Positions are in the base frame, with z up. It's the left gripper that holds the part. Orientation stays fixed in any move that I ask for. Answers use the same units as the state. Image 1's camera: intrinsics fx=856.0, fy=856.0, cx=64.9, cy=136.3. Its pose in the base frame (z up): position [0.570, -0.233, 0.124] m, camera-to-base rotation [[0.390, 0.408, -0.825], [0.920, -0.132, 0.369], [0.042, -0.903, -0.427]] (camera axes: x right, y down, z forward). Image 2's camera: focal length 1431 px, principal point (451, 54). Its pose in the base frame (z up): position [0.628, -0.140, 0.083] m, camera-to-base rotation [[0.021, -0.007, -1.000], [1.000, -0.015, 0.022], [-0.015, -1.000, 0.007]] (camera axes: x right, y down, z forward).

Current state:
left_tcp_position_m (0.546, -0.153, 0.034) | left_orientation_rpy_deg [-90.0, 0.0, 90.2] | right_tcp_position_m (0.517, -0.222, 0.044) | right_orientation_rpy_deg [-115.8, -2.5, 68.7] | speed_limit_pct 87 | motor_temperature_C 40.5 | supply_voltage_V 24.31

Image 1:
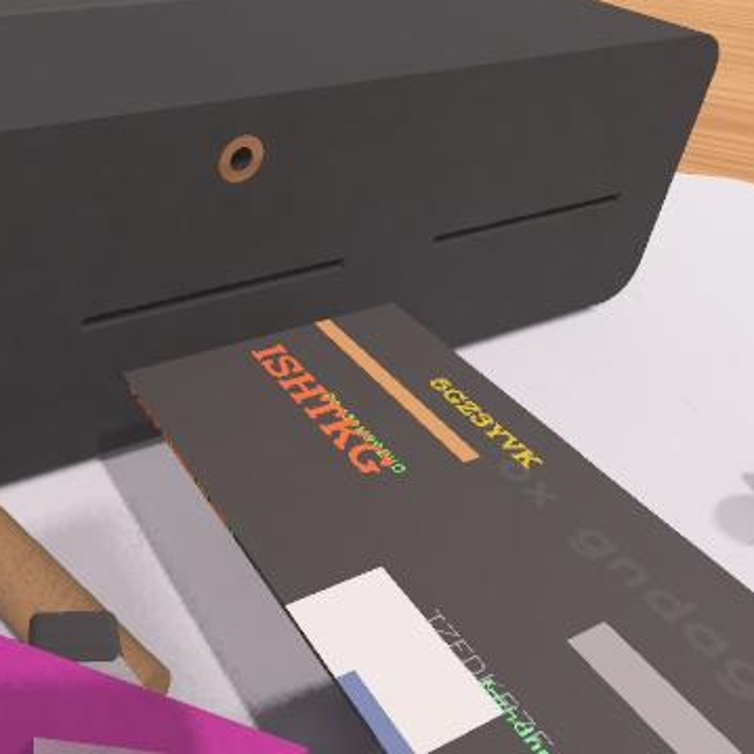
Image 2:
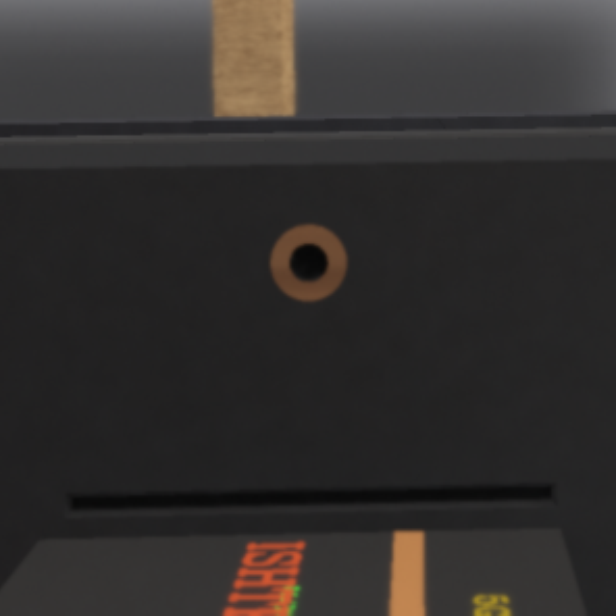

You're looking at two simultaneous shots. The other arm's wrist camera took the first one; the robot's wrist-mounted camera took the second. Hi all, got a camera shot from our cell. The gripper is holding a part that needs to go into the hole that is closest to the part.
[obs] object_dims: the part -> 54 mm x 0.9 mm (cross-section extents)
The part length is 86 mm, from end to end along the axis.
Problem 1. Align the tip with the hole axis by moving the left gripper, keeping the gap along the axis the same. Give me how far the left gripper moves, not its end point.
(0.000, 0.000, 0.000)
